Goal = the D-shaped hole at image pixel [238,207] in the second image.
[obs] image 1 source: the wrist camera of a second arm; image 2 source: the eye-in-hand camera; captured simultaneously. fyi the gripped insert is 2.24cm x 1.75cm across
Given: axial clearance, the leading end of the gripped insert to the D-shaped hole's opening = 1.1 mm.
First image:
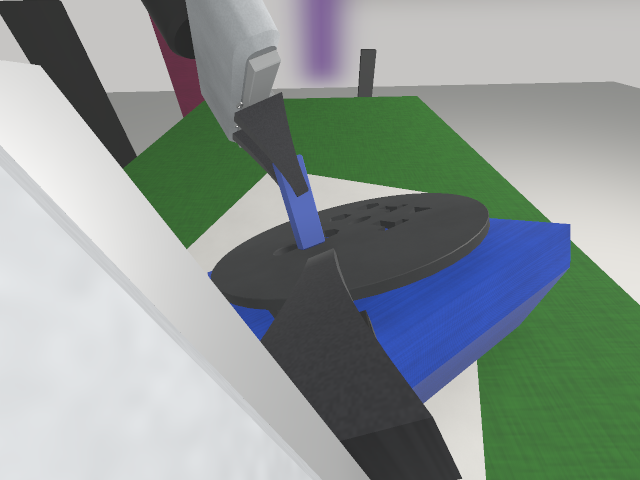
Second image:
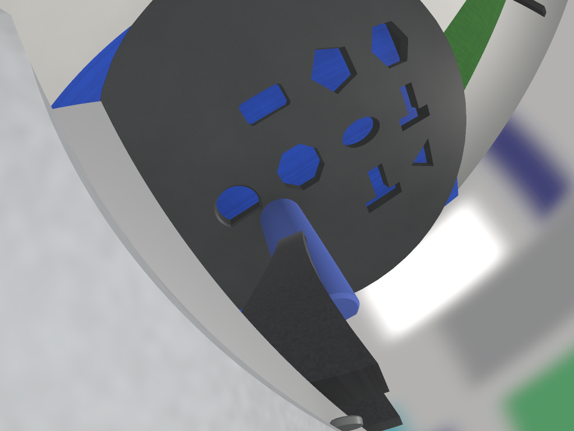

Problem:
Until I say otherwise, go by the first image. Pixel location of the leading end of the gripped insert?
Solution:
(311, 245)
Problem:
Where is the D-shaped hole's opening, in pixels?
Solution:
(287, 249)
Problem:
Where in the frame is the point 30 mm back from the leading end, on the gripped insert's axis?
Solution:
(301, 208)
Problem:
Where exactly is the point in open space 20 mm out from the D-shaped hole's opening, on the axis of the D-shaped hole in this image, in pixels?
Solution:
(280, 226)
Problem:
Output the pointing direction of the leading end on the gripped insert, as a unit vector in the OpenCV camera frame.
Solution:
[0.26, 0.92, 0.28]
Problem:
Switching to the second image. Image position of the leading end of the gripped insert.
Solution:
(280, 216)
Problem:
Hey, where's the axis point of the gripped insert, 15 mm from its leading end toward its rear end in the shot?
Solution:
(287, 232)
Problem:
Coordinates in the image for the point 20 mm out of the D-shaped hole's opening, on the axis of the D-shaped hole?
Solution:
(242, 228)
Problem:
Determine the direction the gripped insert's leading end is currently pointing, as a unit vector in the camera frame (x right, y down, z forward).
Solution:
[-0.25, -0.48, 0.84]
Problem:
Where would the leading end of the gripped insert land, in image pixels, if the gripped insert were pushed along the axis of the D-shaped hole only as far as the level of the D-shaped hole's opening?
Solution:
(280, 215)
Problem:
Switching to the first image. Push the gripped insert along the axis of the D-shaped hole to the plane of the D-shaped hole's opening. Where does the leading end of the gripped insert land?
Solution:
(312, 246)
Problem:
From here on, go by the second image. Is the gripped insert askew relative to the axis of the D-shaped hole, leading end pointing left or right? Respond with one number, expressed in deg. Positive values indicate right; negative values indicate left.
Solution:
0
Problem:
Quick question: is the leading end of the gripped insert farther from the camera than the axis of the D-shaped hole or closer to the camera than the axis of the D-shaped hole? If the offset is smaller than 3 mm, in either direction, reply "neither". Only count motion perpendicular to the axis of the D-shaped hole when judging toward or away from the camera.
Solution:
Farther
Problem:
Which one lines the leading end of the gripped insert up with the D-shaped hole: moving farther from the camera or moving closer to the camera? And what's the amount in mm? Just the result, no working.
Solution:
Closer, 12.5 mm
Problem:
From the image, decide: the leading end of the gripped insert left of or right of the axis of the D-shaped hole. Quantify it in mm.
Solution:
Right, 19.1 mm
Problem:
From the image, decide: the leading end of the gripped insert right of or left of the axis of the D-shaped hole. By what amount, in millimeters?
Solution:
Right, 19.1 mm
